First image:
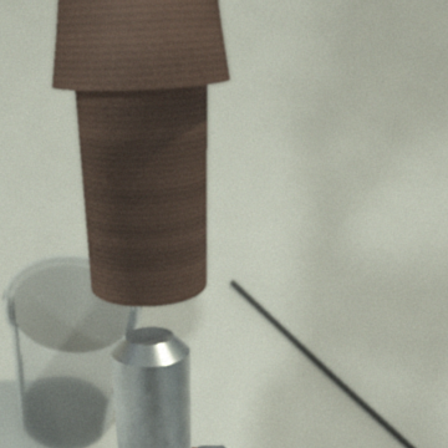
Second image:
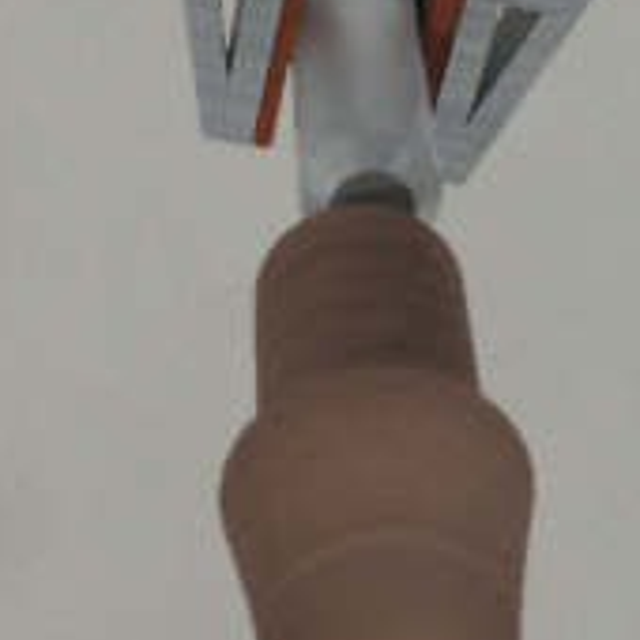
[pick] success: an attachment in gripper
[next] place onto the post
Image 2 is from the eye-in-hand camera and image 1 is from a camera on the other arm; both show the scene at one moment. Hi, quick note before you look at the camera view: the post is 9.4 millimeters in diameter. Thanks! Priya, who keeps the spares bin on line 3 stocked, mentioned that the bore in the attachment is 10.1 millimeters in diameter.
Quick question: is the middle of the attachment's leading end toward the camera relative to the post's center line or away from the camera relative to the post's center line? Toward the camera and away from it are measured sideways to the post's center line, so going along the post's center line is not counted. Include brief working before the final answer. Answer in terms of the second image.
The second image: leading end at [359, 296], post at [372, 210]
The first image: leading end at [149, 287], post at [149, 335]
Let g be the gap along the axis, d the offset away from the second image's camera, and s the offset to the right in the second image
s ≈ -1.4 mm
In the second image it looks 5.2 mm out along the axis: 0.5 g + 0.87 d + 0.01 s = 5.2
In the first image it looks 5.6 mm out along the axis: 0.93 g + 0.35 d - 0.12 s = 5.6
Solving: g = 4.6 mm, d = 3.4 mm
Answer: Away
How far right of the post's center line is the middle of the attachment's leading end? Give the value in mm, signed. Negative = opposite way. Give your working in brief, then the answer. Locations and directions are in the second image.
Leading end at [359, 296], post at [372, 210]
Gap along the axis ≈ 4.5 mm
Pushed straight on, it lands at [355, 259]
Its miss has a component of 21.1 px left
Scale that way ≈ 15.38 px/mm
Offset = 21.1 / 15.38 = 1.4 mm
Answer: -1.4
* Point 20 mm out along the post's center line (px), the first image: [141, 151]
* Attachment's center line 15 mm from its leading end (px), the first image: [143, 150]
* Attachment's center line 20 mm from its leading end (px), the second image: [376, 484]
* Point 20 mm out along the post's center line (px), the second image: [390, 388]
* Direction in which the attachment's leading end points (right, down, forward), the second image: [-0.05, -0.70, 0.71]
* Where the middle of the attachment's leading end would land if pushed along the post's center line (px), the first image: [150, 324]
